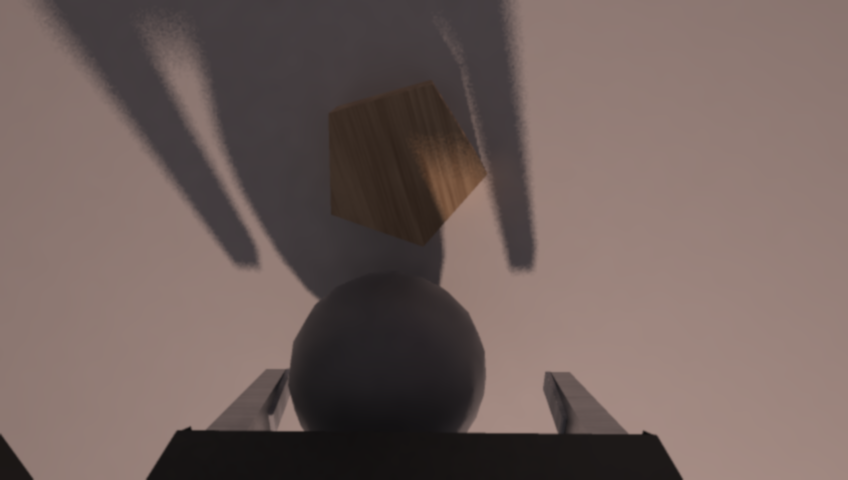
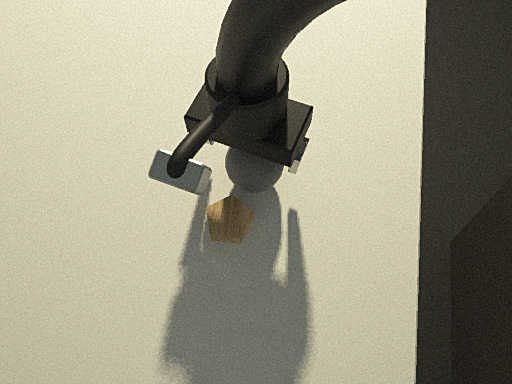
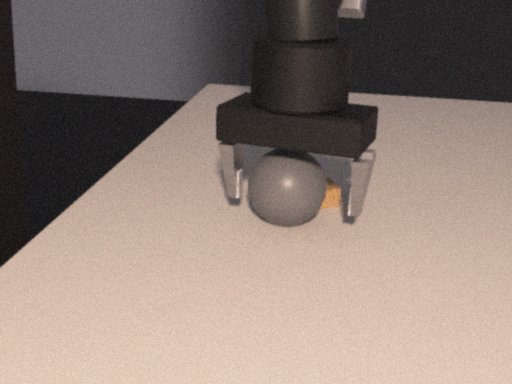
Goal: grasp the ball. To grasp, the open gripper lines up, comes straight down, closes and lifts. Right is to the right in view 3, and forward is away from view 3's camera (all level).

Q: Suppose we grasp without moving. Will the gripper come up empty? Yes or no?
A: No
